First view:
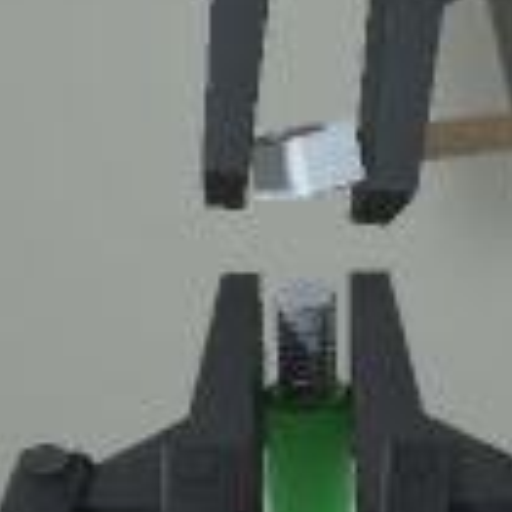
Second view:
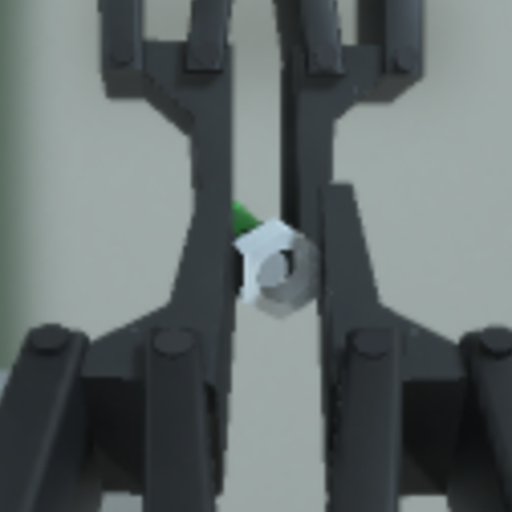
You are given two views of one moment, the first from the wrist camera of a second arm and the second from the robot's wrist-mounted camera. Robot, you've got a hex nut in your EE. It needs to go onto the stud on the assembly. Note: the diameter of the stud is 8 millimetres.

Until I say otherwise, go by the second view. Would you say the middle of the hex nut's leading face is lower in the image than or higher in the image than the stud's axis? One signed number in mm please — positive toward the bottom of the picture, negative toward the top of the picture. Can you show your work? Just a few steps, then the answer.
Leading end at (270, 262), stud at (265, 268)
Gap along the axis ≈ 15.4 mm
Pushed straight on, it lands at (259, 249)
Its miss has a component of 18.9 px toward the top of the picture
Scale that way ≈ 5.61 px/mm
Offset = 18.9 / 5.61 = 3.4 mm
So: -3.4

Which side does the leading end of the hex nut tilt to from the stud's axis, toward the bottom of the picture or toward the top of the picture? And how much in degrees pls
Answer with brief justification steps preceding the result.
Leading end at (270, 262)
10 mm back along its center line: (290, 283)
If it were straight, that would be at (278, 271)
The difference has a component of 12.1 px toward the bottom of the picture
At about 6.59 px/mm, that's 12.1 / 6.59 = 1.8 mm
Its tail end leans asin(1.8 / 10) = 10° that way, so its leading end points toward the top of the picture
So: 10 deg up

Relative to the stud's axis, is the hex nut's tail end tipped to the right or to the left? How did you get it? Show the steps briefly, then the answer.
Leading end at (270, 262)
10 mm back along its center line: (290, 283)
If it were straight, that would be at (278, 271)
The difference has a component of 11.9 px to the right
At about 6.65 px/mm, that's 11.9 / 6.65 = 1.8 mm
Its tail end leans asin(1.8 / 10) = 10° that way, so its leading end points to the left
So: Right
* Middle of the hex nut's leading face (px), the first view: (312, 187)
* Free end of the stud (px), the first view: (305, 291)
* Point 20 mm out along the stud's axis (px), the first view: (301, 142)
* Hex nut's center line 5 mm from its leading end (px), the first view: (303, 146)
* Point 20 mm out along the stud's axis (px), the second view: (281, 287)
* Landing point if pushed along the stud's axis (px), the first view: (314, 302)

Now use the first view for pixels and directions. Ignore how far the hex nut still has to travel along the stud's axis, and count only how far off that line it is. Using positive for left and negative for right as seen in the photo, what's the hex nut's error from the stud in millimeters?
-1.1 mm
